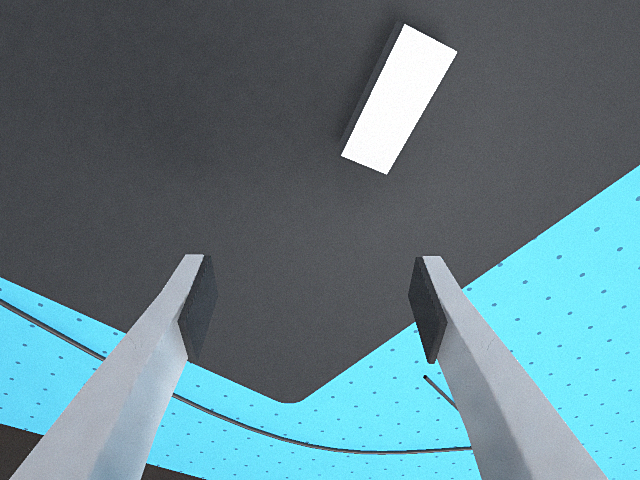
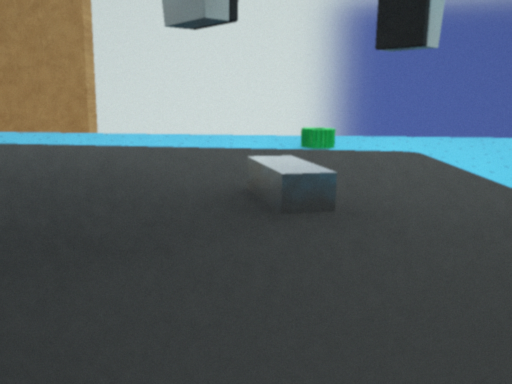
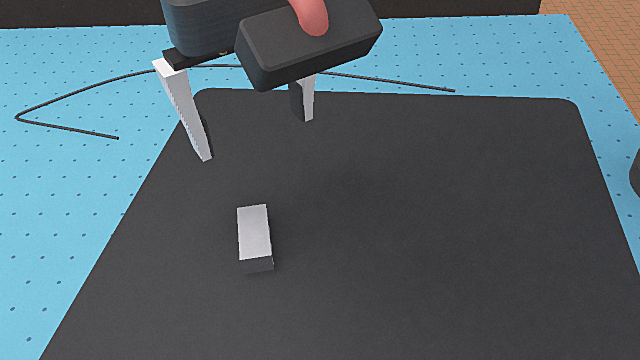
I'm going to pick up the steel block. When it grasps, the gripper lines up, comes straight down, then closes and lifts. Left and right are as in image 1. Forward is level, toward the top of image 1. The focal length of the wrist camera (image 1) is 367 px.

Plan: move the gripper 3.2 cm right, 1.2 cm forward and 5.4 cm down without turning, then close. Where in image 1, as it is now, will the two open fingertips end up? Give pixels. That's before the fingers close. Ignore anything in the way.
(306, 178) and (458, 179)

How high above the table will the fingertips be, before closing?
0.5 cm

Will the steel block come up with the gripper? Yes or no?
No

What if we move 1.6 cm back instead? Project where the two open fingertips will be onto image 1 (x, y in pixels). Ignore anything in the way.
(221, 307) and (405, 307)
